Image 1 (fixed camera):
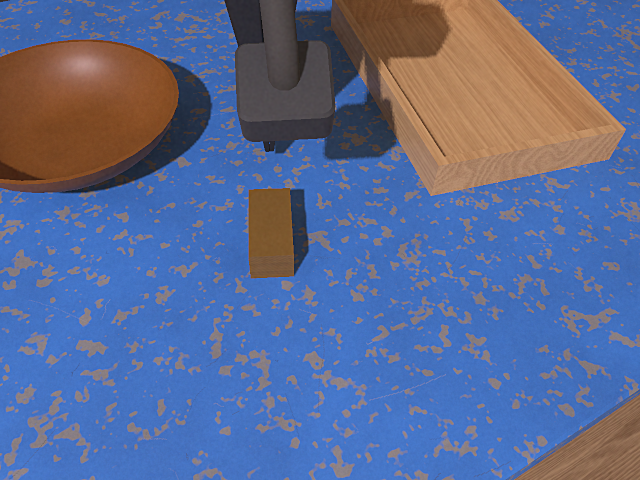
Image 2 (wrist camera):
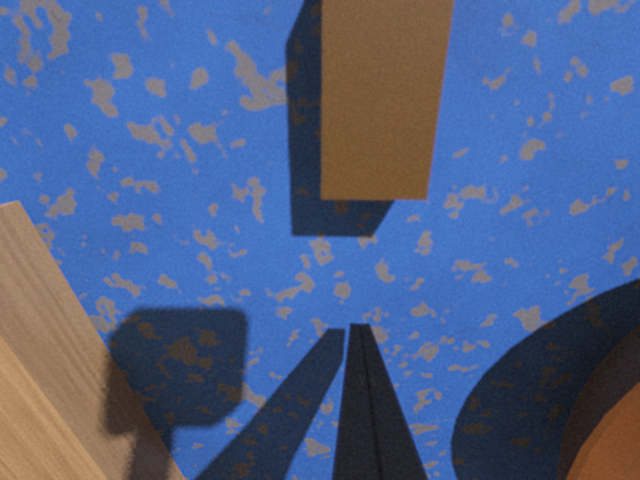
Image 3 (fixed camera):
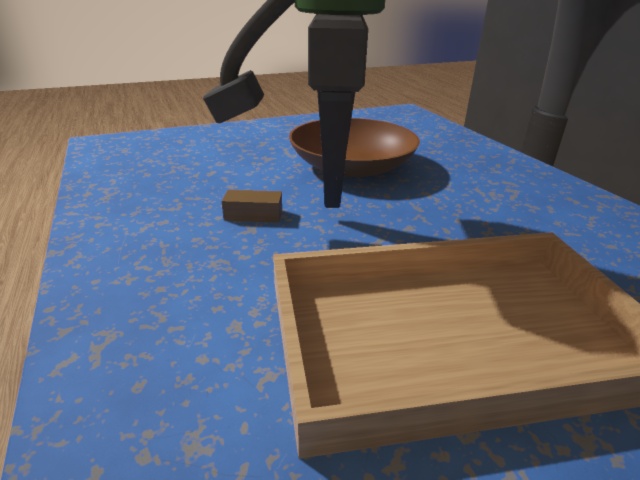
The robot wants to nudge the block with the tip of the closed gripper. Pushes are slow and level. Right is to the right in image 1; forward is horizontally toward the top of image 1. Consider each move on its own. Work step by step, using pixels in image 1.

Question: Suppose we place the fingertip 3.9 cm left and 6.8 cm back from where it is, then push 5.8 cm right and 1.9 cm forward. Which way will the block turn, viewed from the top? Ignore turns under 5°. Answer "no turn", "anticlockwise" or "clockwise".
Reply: Center of mass: [270, 231]
Path: [196, 220] to [294, 198]
Looking along the push, its line passes 2.0 cm left of the center of mass.
Pushing on the left turns it clockwise.
Answer: clockwise

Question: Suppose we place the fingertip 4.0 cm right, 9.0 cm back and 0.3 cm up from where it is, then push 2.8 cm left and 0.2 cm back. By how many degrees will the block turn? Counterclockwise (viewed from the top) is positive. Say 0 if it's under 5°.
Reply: Center of mass: [270, 231]
Path: [330, 248] to [281, 250]
Looking along the push, its line passes 1.9 cm left of the center of mass.
Pushing on the left turns it clockwise.
Answer: -16
